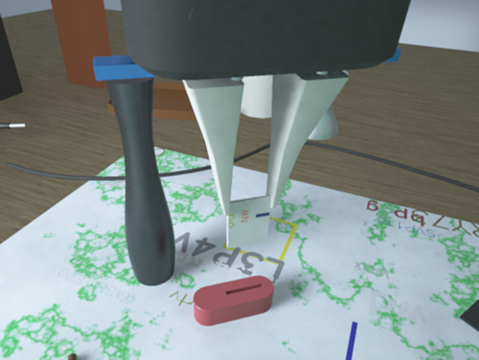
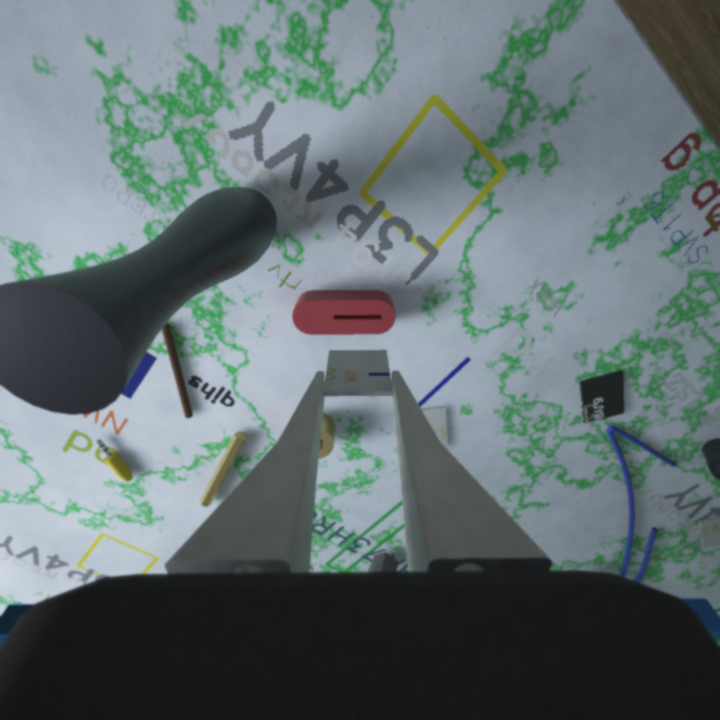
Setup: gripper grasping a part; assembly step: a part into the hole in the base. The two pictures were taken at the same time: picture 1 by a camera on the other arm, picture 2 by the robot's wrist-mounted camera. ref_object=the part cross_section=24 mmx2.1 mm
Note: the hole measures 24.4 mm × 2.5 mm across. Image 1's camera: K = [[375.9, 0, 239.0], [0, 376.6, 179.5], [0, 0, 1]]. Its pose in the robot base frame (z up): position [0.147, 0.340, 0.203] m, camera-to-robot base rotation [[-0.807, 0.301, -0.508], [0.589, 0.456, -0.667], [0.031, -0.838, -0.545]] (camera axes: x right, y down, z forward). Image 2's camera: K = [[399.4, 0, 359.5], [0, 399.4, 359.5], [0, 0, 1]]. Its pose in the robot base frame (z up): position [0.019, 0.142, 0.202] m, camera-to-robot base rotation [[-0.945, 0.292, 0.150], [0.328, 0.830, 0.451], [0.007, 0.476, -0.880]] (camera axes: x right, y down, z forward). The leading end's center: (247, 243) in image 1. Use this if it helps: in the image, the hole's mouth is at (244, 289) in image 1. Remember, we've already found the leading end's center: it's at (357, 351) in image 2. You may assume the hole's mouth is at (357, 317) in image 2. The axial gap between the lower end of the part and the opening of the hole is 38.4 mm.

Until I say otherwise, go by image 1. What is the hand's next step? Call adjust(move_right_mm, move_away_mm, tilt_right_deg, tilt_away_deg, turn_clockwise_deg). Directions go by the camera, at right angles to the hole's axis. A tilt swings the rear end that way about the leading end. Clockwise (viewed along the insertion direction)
adjust(0.0, -0.1, 0, 0, 0)
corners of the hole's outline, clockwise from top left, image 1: (225, 291), (261, 283), (263, 286), (226, 294)
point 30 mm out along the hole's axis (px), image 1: (246, 254)
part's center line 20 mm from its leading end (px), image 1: (248, 216)
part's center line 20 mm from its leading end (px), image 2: (358, 376)
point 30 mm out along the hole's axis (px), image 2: (357, 343)
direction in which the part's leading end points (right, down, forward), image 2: [-0.01, -0.47, 0.88]
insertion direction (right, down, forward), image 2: [-0.01, -0.48, 0.88]
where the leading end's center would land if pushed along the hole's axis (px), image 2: (357, 316)
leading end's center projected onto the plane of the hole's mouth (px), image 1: (244, 288)
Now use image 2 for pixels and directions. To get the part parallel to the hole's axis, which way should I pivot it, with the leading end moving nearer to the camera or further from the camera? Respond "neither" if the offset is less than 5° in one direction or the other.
neither
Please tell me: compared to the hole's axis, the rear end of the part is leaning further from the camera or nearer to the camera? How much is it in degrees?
0°
